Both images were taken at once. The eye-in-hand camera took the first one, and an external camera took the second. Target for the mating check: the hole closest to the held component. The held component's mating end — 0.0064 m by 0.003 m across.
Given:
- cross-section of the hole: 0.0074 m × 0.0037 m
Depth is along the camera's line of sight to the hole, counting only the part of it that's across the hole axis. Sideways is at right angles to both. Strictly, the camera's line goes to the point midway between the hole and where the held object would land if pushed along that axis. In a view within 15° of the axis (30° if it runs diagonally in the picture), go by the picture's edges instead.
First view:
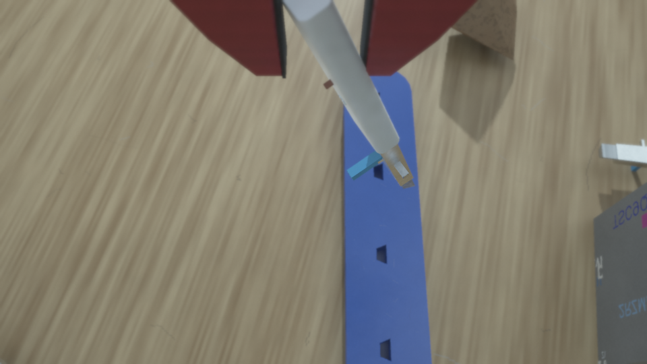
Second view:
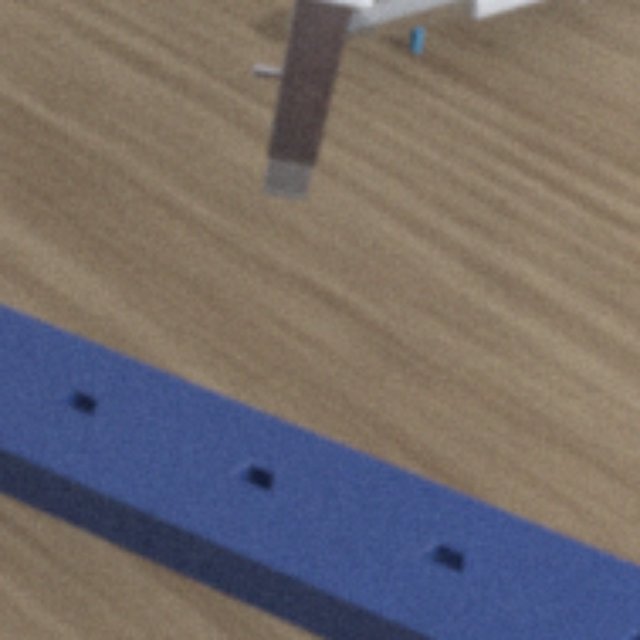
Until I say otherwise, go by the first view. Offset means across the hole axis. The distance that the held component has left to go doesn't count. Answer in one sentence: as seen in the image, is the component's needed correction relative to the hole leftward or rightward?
Its needed correction is rightward.
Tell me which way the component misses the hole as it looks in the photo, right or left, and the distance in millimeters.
Left, 1 millimeter
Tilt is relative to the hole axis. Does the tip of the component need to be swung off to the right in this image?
No.
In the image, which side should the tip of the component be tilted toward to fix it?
Left
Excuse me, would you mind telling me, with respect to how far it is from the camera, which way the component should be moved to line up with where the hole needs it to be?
Nearer the camera
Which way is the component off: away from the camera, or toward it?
away
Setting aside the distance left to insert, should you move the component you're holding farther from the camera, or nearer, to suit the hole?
Nearer
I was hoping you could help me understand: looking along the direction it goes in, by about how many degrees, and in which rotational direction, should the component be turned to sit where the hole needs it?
29° clockwise
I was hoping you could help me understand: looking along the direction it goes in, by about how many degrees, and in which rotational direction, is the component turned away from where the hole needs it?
29° counterclockwise
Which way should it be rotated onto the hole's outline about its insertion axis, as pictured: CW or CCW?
CW
